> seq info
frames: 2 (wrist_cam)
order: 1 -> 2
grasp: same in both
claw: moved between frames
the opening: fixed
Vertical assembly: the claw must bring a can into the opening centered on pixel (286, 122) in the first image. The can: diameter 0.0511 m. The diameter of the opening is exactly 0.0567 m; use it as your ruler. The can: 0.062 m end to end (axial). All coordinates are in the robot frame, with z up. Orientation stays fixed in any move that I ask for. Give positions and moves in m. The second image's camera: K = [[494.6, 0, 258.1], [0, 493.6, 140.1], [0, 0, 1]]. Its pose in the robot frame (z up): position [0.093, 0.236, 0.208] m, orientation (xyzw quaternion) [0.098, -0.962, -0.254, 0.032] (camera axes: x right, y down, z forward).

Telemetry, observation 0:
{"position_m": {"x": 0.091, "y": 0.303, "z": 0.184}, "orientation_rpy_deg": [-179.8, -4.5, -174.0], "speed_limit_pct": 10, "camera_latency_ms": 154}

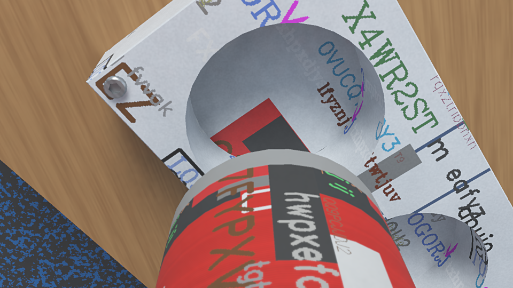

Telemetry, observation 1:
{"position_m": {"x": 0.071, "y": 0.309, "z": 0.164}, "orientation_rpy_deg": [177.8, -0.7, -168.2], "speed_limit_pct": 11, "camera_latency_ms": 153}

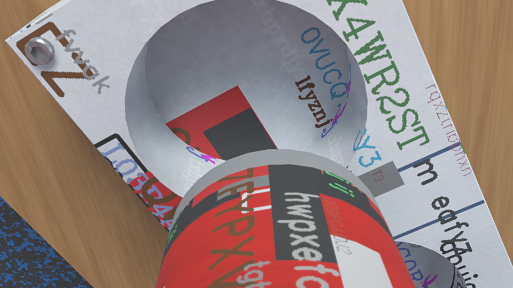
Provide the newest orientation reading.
[177.8, -0.7, -168.2]

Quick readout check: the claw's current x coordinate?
0.071 m
